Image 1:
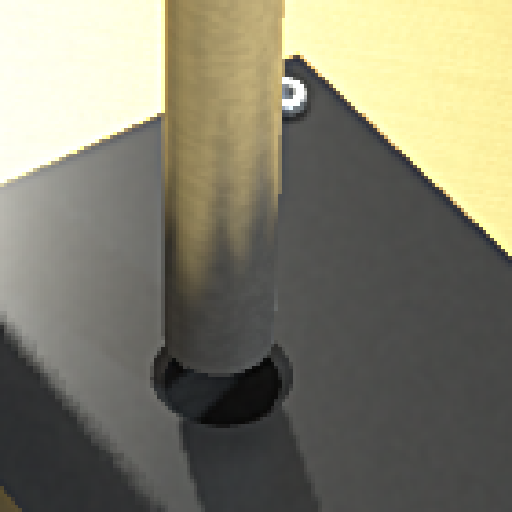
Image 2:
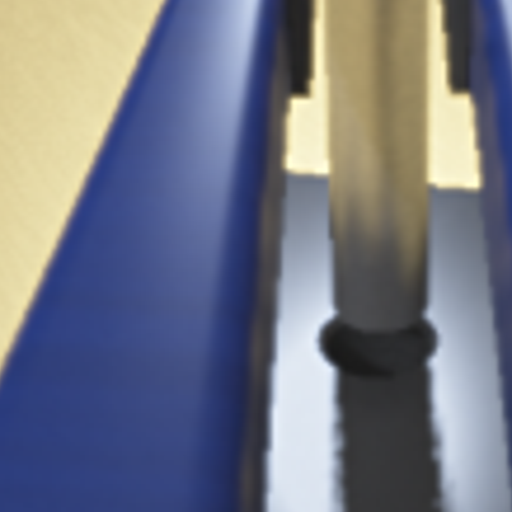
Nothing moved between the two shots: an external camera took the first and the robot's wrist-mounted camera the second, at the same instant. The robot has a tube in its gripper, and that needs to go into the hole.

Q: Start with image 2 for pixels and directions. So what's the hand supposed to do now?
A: It's lined up and straight, so slide it straight in.
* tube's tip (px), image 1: (218, 334)
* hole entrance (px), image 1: (221, 375)
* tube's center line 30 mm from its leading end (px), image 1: (222, 92)
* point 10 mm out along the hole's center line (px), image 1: (222, 299)
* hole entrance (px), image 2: (377, 340)
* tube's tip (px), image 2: (380, 302)
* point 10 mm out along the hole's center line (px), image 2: (376, 271)
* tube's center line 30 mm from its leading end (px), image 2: (377, 69)
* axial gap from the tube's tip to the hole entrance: 6 mm
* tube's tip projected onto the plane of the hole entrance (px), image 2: (381, 340)
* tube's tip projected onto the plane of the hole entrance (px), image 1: (218, 376)
